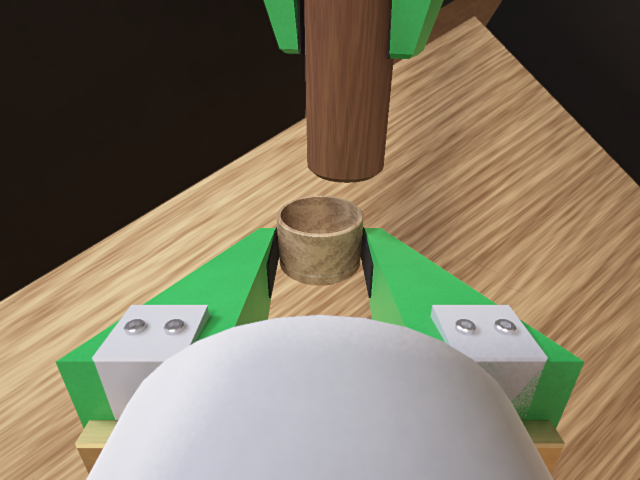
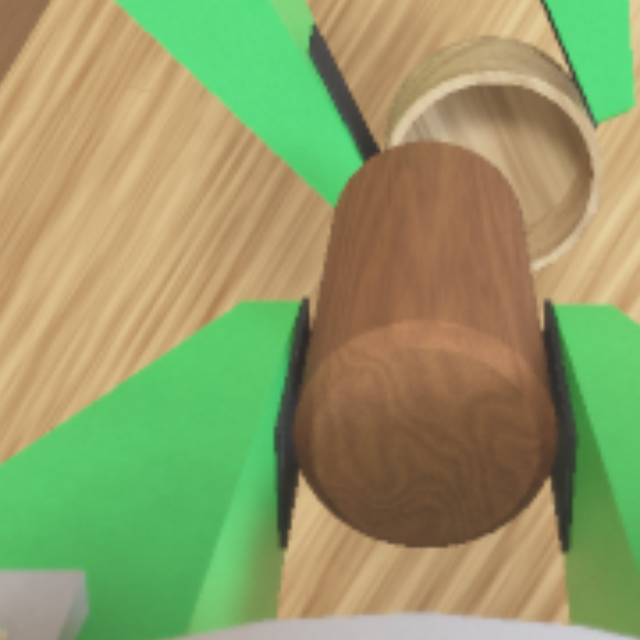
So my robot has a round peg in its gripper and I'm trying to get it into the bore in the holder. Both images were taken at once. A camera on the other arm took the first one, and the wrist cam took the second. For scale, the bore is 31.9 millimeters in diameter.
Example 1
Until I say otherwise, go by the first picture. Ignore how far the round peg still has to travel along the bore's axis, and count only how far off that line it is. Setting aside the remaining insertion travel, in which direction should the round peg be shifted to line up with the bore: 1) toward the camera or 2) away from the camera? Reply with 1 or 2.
2

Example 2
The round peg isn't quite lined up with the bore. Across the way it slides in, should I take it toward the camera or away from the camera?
away

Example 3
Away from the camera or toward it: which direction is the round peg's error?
Toward the camera.

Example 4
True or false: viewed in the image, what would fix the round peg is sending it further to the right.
False
